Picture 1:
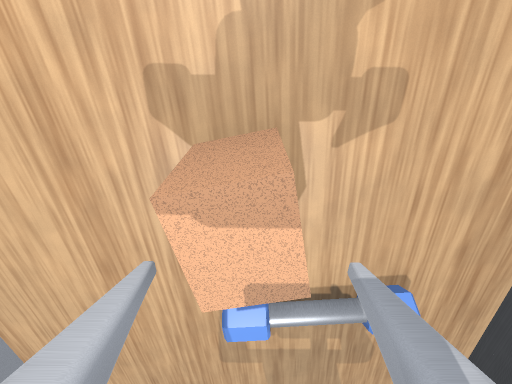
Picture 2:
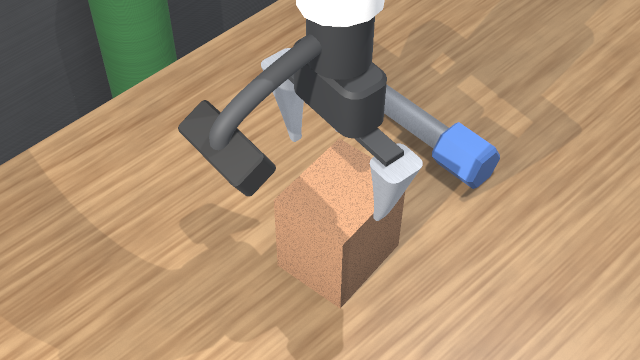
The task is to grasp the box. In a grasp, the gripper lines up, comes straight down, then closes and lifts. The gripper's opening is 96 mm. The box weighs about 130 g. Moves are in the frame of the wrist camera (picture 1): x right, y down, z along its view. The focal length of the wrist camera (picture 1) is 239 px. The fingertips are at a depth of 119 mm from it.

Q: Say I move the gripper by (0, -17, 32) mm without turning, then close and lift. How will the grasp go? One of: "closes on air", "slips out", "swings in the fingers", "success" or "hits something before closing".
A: success
